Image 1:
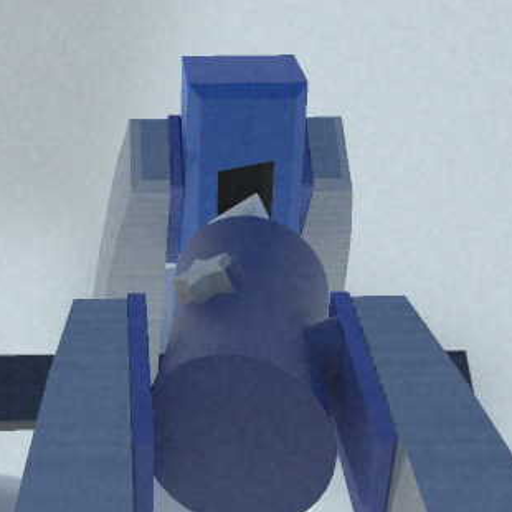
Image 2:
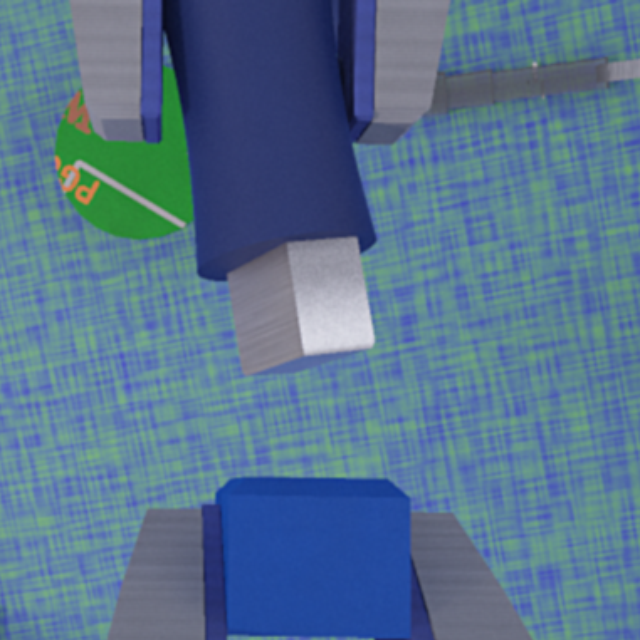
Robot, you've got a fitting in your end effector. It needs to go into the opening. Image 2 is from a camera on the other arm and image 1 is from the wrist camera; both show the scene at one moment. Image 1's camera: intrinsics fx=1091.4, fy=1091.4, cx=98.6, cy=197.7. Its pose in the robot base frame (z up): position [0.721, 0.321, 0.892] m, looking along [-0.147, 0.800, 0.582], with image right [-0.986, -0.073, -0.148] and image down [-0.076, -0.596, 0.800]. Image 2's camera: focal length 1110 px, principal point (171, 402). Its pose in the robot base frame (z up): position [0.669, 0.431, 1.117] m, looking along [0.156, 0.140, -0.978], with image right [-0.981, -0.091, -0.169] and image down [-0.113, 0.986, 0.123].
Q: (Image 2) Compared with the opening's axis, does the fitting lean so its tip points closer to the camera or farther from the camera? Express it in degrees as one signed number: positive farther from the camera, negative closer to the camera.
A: 0

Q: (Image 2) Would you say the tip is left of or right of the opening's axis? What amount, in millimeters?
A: 0 mm

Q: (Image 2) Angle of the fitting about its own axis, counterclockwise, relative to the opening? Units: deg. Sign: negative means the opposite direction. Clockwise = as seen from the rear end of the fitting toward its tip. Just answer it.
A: 26

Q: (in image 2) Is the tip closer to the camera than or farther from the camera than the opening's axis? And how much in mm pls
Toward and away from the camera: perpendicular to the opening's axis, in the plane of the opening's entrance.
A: 0 mm

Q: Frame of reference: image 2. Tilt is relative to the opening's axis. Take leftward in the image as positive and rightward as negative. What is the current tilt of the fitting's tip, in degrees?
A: -9°
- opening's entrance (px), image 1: (244, 211)
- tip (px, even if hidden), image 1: (254, 249)
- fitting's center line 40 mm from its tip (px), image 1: (240, 402)
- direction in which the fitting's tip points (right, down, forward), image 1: [0.17, -0.39, 0.91]
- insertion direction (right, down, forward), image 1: [0.01, -0.41, 0.91]
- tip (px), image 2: (302, 363)
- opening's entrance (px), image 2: (302, 478)
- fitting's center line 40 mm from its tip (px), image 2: (250, 36)
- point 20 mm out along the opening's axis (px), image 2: (303, 306)
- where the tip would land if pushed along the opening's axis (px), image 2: (302, 478)
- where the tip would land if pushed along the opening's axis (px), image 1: (244, 211)
